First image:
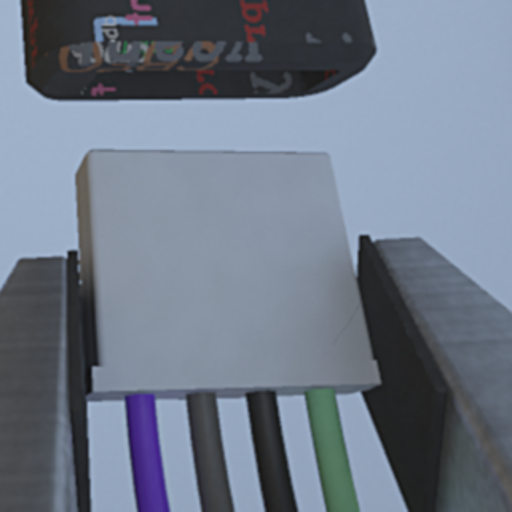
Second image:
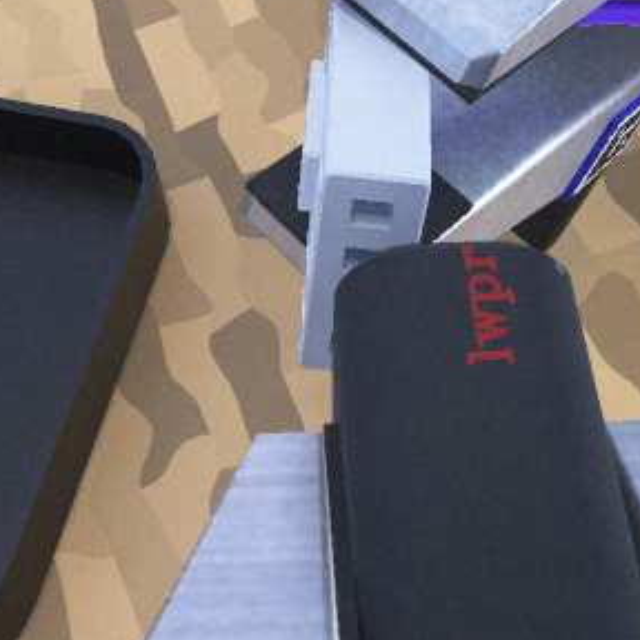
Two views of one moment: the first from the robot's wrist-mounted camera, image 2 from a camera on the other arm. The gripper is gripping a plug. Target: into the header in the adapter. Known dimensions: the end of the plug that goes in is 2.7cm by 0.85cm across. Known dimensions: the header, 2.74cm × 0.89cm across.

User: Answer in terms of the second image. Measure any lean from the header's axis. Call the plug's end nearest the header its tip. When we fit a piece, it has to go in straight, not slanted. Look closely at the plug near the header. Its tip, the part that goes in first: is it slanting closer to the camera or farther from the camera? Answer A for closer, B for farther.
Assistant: A
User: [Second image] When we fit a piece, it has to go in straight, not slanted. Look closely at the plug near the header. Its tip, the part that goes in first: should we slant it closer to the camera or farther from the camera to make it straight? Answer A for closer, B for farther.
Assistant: B
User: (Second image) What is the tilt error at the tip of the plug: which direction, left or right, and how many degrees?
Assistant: Left, 6°
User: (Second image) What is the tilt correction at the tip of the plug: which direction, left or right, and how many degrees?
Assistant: Right, 6°
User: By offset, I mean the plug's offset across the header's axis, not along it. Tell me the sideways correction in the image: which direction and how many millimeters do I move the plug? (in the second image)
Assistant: Right, 5.4 mm
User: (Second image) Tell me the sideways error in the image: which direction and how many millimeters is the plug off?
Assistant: Left, 5.4 mm
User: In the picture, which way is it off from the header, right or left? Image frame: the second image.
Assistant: left
